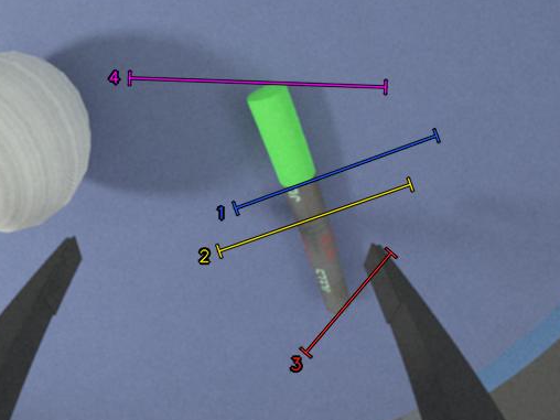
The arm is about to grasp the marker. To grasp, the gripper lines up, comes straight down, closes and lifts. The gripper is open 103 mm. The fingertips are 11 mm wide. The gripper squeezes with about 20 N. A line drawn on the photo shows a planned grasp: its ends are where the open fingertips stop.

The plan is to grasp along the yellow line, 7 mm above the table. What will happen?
It's held firmly, and lifts cleanly.
